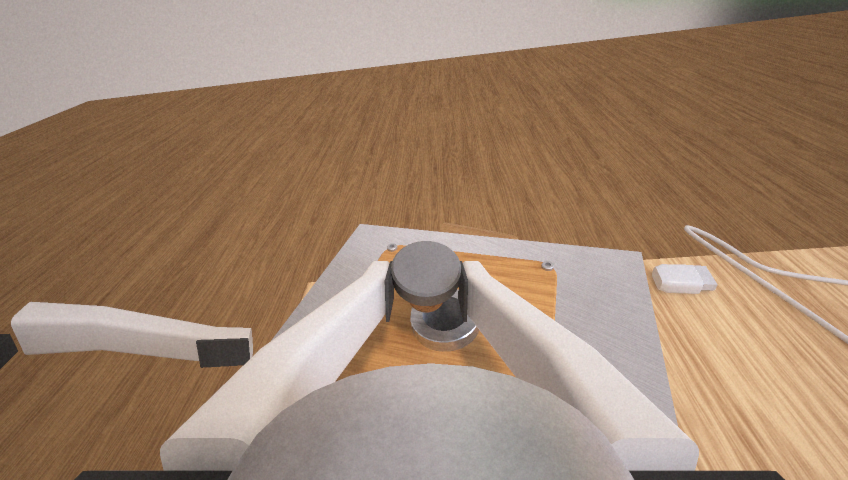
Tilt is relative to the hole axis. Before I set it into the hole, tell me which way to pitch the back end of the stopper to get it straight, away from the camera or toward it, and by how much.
Away from the camera by 11°
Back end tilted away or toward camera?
toward
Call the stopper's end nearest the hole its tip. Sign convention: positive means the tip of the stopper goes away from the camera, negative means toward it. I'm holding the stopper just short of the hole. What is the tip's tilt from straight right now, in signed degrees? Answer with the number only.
11
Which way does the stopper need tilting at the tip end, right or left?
Right
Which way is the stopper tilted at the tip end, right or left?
Left
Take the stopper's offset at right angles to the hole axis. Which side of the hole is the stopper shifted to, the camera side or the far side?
The far side, 2 mm.
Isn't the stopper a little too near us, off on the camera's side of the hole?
No
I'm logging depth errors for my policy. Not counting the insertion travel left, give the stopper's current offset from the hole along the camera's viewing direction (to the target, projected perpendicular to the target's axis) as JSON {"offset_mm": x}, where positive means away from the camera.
{"offset_mm": 2}
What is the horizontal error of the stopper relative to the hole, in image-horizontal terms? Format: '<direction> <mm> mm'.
left 8 mm
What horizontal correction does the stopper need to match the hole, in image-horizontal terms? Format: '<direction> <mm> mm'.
right 8 mm
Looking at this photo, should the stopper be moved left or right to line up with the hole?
It should be moved right.
